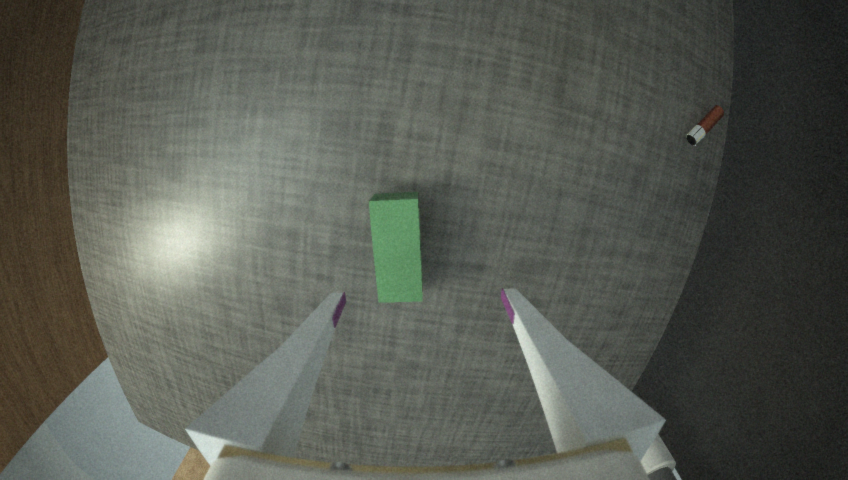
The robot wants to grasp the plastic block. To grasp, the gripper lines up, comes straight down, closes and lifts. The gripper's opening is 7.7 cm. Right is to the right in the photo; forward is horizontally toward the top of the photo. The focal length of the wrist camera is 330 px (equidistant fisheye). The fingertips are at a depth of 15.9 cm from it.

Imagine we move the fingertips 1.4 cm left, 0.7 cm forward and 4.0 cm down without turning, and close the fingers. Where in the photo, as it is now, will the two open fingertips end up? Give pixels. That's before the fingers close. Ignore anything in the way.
[336, 254] and [465, 251]

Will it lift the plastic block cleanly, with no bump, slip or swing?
Yes

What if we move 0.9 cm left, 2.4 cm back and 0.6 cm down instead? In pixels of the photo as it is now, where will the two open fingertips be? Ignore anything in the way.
[337, 329] and [478, 327]

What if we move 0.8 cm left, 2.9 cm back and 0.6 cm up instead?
[334, 350] and [482, 348]

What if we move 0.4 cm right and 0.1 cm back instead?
[353, 299] and [508, 295]

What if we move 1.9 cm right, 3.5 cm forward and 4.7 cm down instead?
[389, 205] and [518, 203]
